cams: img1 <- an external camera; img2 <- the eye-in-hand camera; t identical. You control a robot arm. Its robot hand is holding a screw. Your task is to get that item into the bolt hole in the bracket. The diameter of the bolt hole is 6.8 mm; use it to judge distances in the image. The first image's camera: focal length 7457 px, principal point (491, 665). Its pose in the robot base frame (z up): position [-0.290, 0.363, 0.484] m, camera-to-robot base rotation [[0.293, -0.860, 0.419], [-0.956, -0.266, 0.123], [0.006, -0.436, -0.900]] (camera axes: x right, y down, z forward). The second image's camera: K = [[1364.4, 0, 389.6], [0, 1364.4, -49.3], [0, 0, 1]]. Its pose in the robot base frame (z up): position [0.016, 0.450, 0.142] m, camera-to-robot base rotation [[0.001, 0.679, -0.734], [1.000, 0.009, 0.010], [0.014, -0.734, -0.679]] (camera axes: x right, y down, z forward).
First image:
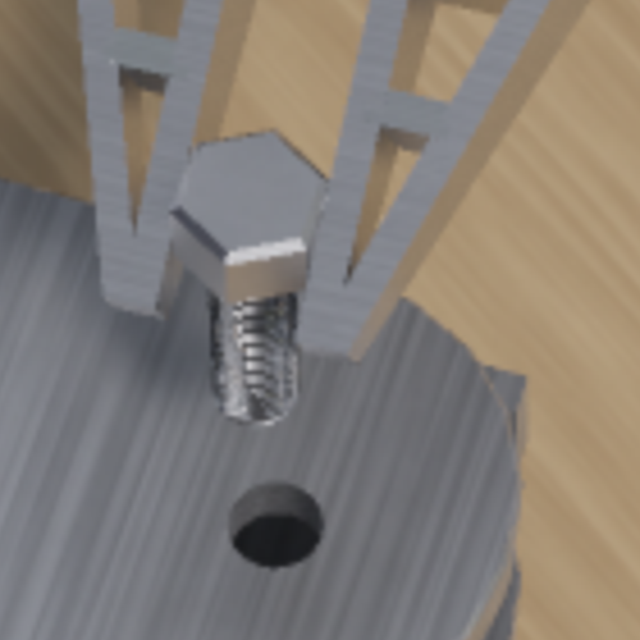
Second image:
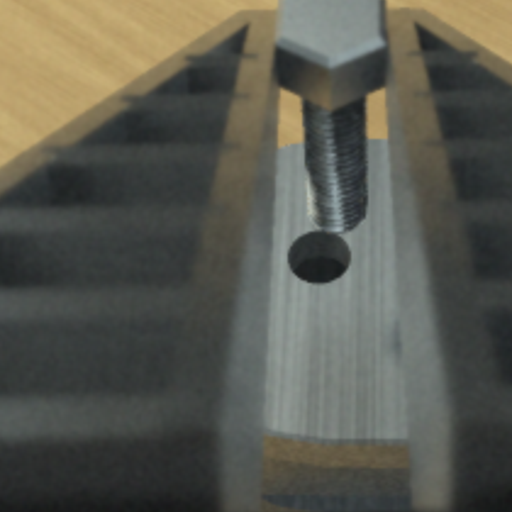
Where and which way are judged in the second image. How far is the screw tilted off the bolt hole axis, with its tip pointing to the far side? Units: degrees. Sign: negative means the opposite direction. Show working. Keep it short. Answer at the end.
If it were straight, the screw would be seen about 36° from end-on
It's seen about 36° from end-on
Its back end leans 36 - 36 = 0°
Final answer: 0
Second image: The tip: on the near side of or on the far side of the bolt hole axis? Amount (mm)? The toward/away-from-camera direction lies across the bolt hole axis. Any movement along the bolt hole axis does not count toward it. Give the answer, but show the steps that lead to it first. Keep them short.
The second image: tip at (337, 210), bolt hole at (319, 256)
The first image: tip at (255, 390), bolt hole at (275, 525)
Let g be the gap along the axis, d the offset away from the second image's camera, and s the offset to the right in the second image
s ≈ 2.0 mm
In the second image it looks 4.4 mm out along the axis: 0.57 g + 0.82 d - 0.01 s = 4.4
In the first image it looks 9.2 mm out along the axis: 0.45 g - 0.85 d + 0.26 s = 9.2
Solving: g = 12.7 mm, d = -3.5 mm
Final answer: near side, 3.5 mm
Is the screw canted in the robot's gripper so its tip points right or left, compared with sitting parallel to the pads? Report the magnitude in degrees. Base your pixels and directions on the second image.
right, 1°
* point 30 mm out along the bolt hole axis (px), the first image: (266, 319)
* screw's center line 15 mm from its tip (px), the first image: (252, 284)
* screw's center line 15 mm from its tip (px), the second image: (334, 111)
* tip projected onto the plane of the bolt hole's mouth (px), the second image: (339, 283)
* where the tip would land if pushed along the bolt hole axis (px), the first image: (259, 476)
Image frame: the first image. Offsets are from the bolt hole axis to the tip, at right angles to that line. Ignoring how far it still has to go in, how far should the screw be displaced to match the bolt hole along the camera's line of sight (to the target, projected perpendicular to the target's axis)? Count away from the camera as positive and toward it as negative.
-3.9 mm
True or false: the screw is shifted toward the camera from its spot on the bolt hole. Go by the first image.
False
